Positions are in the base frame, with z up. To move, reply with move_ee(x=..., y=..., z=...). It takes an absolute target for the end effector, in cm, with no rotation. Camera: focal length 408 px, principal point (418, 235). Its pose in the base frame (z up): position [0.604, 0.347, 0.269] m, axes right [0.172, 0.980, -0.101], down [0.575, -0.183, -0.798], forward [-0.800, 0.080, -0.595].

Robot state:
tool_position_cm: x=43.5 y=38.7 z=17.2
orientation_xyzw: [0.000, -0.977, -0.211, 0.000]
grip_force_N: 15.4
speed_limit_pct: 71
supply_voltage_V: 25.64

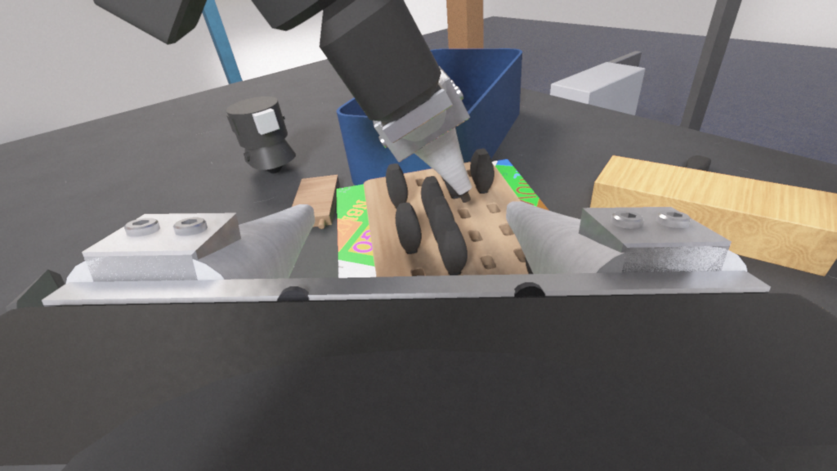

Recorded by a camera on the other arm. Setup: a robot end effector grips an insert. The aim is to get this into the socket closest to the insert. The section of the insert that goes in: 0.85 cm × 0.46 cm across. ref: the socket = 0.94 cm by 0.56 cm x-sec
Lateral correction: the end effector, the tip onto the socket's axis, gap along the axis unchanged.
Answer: move_ee(x=43.2, y=38.7, z=17.2)
